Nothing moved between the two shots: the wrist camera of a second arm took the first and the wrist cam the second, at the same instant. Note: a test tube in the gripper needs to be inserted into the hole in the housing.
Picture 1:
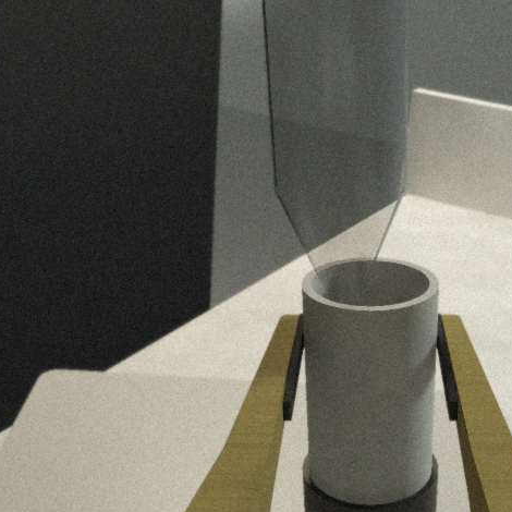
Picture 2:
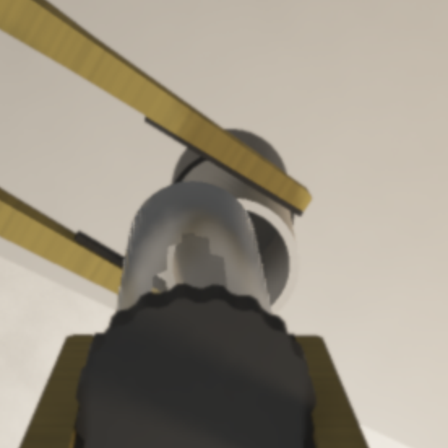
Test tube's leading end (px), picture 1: [344, 297]
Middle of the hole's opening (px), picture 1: [370, 281]
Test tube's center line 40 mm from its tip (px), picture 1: [337, 74]
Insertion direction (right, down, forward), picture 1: [0.00, 0.90, 0.44]
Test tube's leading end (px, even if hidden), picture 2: [191, 216]
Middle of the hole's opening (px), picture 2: [231, 265]
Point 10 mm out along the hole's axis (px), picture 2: [231, 279]
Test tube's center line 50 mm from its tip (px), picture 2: [193, 291]
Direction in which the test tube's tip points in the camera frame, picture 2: [-0.01, -0.34, 0.94]
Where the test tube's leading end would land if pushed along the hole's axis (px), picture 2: [191, 214]
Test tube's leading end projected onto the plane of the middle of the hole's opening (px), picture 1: [344, 307]
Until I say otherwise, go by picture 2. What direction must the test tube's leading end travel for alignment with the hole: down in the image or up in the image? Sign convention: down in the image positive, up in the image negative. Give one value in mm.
11
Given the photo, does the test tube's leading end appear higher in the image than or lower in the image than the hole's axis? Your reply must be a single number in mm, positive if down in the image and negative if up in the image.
-11
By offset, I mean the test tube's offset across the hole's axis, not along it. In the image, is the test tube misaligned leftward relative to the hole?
Yes
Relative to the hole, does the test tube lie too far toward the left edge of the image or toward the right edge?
It lies too far toward the left edge.
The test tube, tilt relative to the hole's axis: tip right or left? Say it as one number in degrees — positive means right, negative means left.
-1.9
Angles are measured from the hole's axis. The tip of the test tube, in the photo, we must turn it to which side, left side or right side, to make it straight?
right
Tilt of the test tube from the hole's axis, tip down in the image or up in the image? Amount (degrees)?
Up, 0.1°
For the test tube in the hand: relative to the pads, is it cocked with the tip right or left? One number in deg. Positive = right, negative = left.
-0.5
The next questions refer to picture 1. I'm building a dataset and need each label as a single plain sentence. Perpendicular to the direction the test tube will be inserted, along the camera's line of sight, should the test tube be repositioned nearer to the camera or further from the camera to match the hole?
It should be repositioned further from the camera.
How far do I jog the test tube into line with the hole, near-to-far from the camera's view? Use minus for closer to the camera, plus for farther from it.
+12 mm
